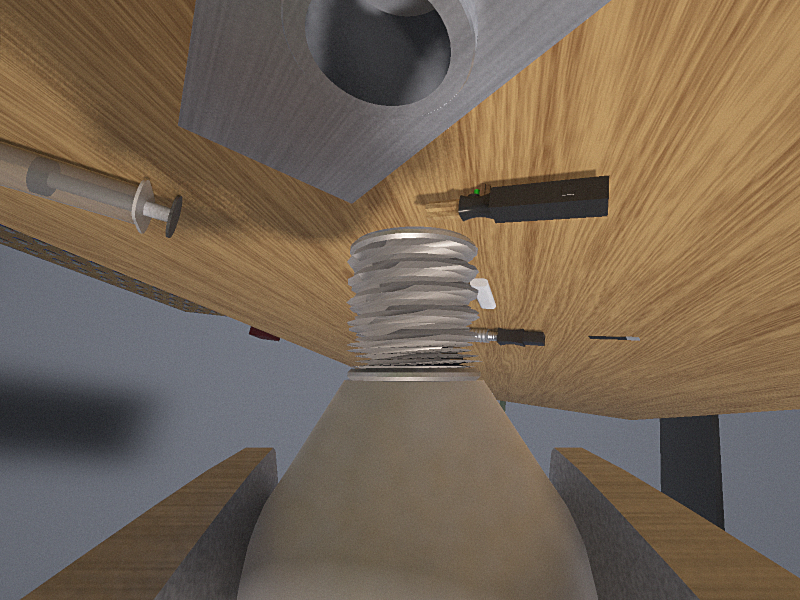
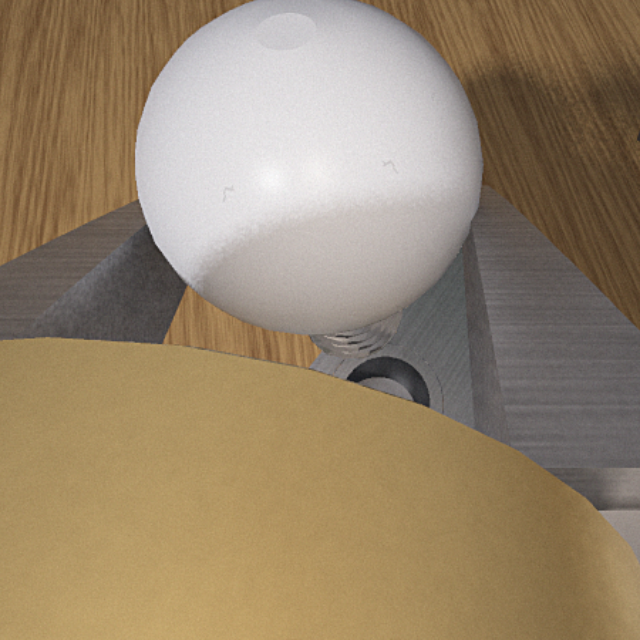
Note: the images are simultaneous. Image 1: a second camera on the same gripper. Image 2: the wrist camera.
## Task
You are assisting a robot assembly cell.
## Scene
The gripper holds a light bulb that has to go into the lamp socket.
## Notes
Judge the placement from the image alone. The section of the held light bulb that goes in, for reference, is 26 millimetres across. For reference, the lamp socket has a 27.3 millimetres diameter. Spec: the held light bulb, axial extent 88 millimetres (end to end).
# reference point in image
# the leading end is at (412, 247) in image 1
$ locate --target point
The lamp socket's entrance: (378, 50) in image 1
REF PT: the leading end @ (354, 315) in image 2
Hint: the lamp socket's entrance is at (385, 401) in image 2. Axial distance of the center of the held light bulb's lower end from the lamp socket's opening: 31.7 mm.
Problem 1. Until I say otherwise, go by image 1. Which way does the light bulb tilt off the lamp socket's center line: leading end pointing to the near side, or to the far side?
near side
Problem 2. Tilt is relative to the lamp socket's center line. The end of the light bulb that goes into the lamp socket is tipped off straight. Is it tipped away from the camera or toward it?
toward
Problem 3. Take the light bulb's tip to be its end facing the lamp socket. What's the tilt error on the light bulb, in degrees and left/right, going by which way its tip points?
10° left
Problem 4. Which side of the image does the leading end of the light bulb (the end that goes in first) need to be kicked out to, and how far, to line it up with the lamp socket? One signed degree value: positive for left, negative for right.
-10°
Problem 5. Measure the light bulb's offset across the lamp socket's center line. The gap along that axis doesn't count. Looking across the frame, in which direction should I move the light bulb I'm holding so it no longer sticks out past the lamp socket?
To the left.
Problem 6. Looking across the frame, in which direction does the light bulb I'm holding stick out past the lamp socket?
To the right.
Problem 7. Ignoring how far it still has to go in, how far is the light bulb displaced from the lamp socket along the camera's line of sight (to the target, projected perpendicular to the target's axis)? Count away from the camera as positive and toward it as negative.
+13.4 mm
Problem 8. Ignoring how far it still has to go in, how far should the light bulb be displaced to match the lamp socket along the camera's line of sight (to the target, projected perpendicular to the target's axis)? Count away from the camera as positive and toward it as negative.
-13.4 mm
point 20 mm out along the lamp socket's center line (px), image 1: (357, 141)
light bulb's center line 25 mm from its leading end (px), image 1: (413, 374)
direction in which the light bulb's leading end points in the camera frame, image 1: [0.00, -0.98, 0.18]
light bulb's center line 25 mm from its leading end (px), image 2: (342, 267)
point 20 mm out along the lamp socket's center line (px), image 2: (392, 385)
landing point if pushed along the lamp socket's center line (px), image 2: (349, 350)
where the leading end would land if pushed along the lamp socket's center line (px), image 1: (434, 117)
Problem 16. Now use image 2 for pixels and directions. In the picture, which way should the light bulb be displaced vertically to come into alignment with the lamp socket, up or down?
Down
